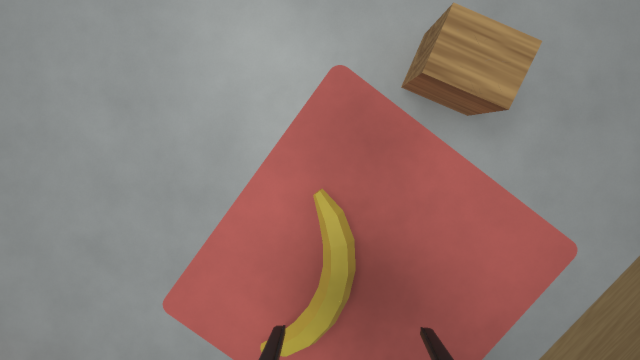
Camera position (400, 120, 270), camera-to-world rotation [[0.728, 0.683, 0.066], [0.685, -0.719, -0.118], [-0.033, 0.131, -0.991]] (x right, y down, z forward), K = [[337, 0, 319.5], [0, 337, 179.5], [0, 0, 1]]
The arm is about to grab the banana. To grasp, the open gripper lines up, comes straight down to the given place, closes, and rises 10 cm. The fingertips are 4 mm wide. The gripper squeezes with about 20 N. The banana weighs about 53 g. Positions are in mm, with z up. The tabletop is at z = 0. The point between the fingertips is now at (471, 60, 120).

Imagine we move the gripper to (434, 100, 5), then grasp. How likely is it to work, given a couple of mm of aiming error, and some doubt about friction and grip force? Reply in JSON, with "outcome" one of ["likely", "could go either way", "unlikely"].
{"outcome": "unlikely"}

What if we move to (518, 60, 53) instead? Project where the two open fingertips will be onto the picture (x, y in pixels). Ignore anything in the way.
(349, 318) and (443, 319)

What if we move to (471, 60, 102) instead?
(290, 309) and (411, 311)

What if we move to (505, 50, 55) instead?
(325, 318) and (420, 319)

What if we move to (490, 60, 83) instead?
(317, 314) and (426, 316)

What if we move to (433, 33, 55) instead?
(230, 264) and (325, 264)

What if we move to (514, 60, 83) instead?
(346, 341) and (455, 342)

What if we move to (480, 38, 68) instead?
(283, 316) and (383, 317)
